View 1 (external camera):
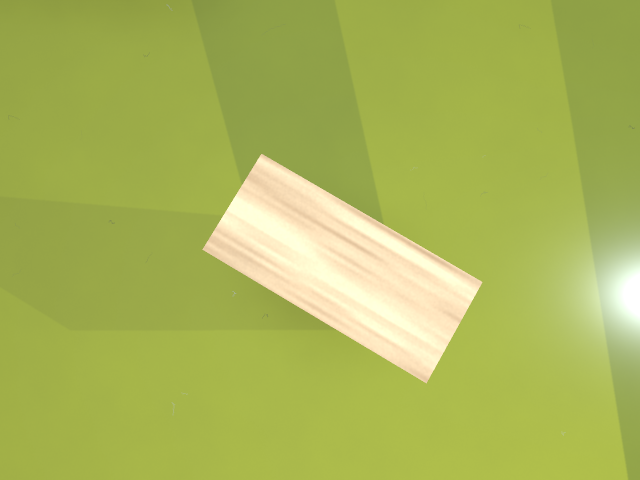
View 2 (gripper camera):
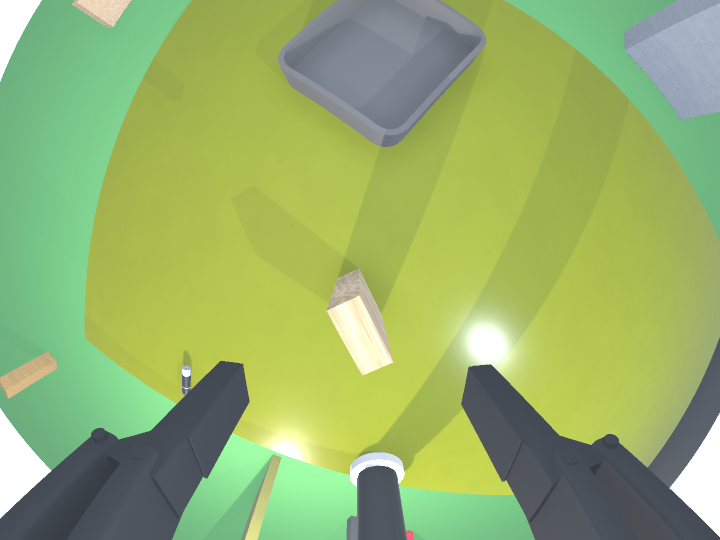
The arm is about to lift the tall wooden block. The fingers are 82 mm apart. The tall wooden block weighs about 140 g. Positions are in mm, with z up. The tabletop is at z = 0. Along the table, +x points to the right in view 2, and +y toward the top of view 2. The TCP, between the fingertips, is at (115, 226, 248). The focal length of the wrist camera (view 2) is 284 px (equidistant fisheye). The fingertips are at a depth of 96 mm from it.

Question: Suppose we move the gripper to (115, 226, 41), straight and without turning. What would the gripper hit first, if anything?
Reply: Nothing
